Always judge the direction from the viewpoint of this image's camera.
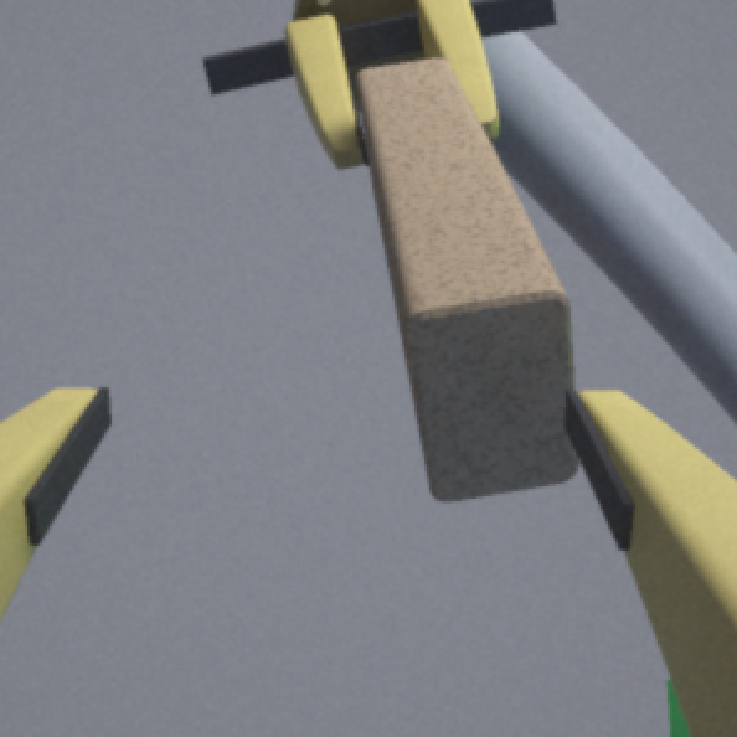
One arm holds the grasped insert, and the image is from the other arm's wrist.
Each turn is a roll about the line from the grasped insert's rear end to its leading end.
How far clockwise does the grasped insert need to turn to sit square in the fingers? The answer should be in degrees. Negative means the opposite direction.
-3
